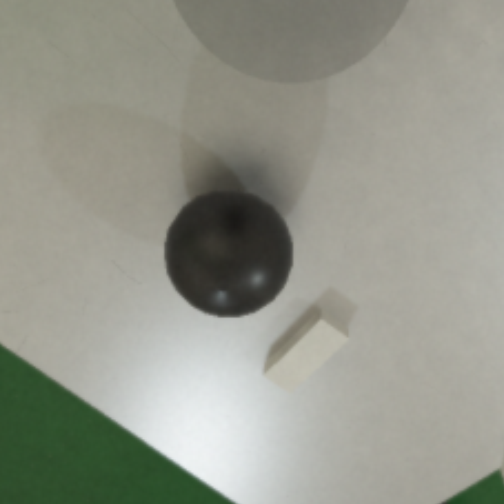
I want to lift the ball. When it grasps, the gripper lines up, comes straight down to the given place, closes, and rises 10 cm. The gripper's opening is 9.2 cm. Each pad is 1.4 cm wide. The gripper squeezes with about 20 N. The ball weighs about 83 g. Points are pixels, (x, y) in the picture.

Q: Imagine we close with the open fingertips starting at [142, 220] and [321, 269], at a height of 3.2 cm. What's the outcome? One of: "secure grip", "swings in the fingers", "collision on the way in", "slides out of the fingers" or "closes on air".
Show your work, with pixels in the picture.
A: Way in: clear.
The fingers overlap it by 3.2 cm from their tips.
Width at the pads: 6.3 cm
Once gripped, the pads press on it head-on.
Weight: about 83 g
Center of mass: [229, 253], 0.5 cm horizontally from the middle of where it's gripped
The pads can hold that.
Answer: secure grip
